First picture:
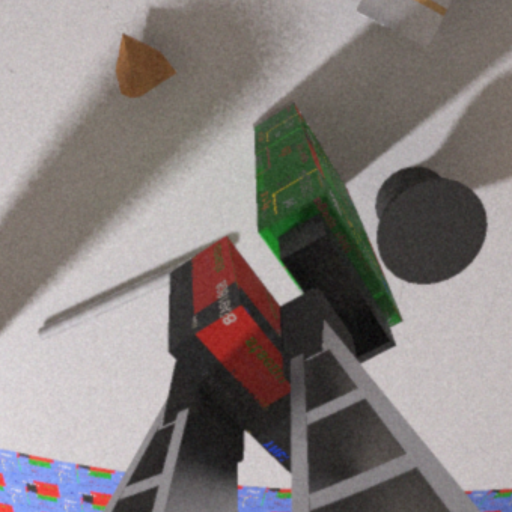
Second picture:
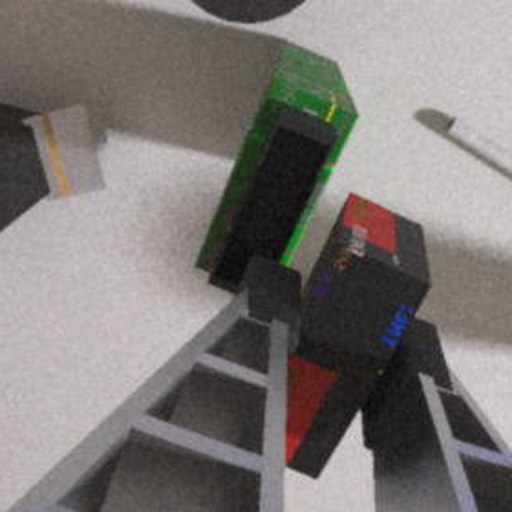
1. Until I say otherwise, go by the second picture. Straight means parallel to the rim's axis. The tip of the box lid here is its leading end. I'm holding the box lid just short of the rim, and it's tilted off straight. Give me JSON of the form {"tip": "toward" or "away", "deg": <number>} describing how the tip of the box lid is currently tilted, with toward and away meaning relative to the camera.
{"tip": "away", "deg": 3}
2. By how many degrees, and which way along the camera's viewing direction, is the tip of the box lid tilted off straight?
3° away from the camera
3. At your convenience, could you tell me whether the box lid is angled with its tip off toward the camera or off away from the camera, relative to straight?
Away
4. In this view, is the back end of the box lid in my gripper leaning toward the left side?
Yes
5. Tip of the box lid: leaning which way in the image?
Right
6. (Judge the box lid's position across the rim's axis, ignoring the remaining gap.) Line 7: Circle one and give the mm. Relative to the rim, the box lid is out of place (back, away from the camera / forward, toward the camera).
Back, away from the camera, 17.9 mm
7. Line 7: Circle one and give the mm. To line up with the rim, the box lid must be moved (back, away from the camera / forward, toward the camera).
Forward, toward the camera, 17.9 mm
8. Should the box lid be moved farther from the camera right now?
No
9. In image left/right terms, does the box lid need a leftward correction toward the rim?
Yes
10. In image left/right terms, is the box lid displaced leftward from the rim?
No
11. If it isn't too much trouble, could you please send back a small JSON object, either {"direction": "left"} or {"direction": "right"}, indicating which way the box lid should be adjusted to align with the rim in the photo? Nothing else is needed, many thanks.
{"direction": "left"}
